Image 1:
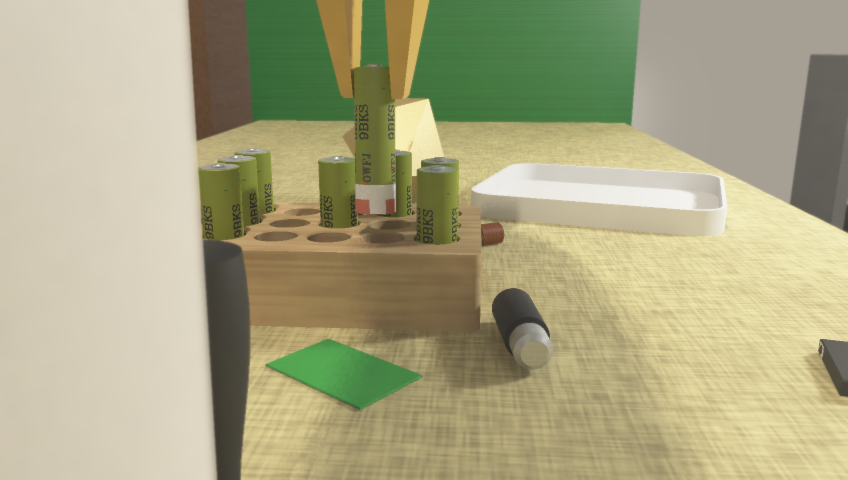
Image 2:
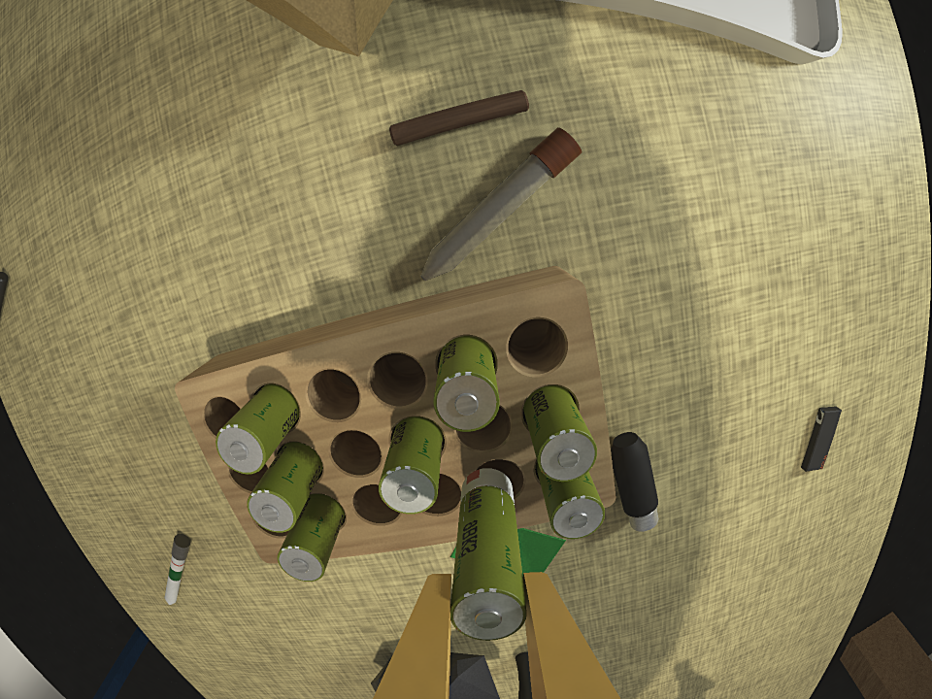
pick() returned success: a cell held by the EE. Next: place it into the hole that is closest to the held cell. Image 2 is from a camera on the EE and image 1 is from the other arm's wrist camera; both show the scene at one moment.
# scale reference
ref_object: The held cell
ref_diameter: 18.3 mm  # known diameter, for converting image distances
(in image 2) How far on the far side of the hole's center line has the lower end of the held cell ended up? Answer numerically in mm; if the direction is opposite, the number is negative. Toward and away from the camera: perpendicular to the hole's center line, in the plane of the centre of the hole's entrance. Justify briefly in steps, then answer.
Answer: Image 2: tip at (487,490), hole at (498,482)
Image 1: tip at (375,212), hole at (382,237)
Let g be the gap along the axis, d the offset away from image 2's camera, and s the offset to the right in image 2
s ≈ -4.3 mm
In image 2 it looks 2.4 mm out along the axis: 0.57 g + 0.82 d + 0.02 s = 2.4
In image 1 it looks 11.4 mm out along the axis: 0.97 g - 0.25 d - 0.07 s = 11.4
Solving: g = 10.4 mm, d = -4.2 mm
Answer: -4.2
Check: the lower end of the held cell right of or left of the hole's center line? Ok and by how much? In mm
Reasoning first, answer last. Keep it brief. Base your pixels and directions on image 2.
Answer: Tip at (487,490), hole at (498,482)
Gap along the axis ≈ 10.4 mm
Pushed straight in, it lands at (485,474)
Its miss has a component of 11.4 px left
Scale that way ≈ 2.63 px/mm
Offset = 11.4 / 2.63 = 4.3 mm
Answer: 4.3 mm left
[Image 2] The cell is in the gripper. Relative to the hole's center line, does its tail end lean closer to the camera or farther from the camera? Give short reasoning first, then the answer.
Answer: If it were straight, the cell would be seen about 35° from end-on
It's seen about 29° from end-on
Its tail end leans 35 - 29 = 6° closer to the camera, so its tip points farther from the camera
Answer: Closer
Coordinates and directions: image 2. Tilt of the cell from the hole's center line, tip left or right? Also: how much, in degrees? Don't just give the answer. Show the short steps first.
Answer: Tip at (487,490)
50 mm back along its center line: (488,578)
If it were straight, that would be at (493,593)
The difference has a component of 4.4 px left
At about 3.75 px/mm, that's 4.4 / 3.75 = 1.2 mm
Its tail end leans asin(1.2 / 50) = 1° that way, so its tip points right
Answer: 1 degree right
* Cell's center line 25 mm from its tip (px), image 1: (375,157)
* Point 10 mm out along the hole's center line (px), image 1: (382,216)
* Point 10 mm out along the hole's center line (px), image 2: (499,497)
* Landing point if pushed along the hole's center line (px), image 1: (376,234)
